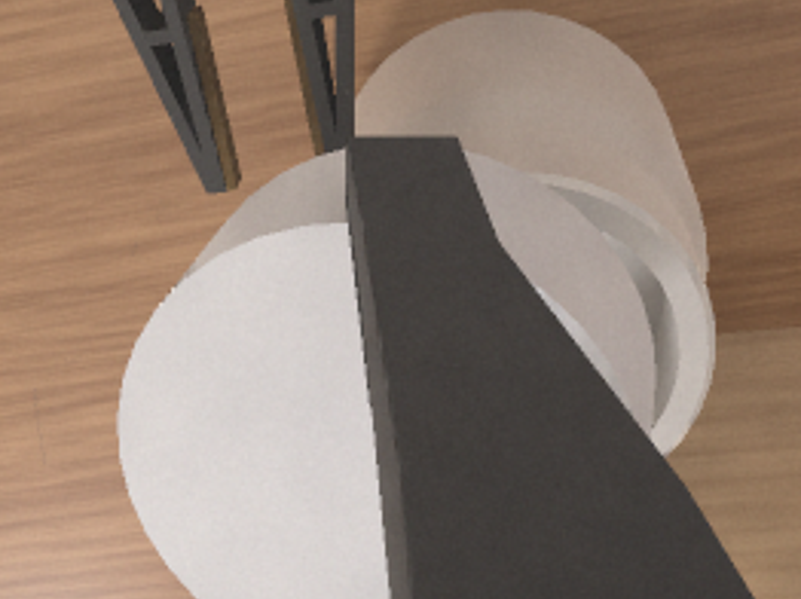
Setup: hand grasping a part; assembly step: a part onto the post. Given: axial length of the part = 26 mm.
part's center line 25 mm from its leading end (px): (371, 468)
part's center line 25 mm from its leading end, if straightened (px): (404, 475)
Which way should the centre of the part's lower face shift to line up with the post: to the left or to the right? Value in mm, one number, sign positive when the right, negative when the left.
13
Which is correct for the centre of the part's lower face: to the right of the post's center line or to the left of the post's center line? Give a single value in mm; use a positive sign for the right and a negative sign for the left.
-13
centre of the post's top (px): (513, 360)
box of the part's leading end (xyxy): [188, 142, 654, 562]
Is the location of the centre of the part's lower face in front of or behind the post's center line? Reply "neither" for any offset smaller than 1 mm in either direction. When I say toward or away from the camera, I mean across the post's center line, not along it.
in front
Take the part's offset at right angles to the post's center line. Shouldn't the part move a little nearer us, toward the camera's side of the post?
No
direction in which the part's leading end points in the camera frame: [0.27, -0.45, 0.85]
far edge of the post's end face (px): (510, 516)
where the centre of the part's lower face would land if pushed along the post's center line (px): (415, 313)
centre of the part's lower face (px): (412, 367)
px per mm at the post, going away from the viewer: 6.5
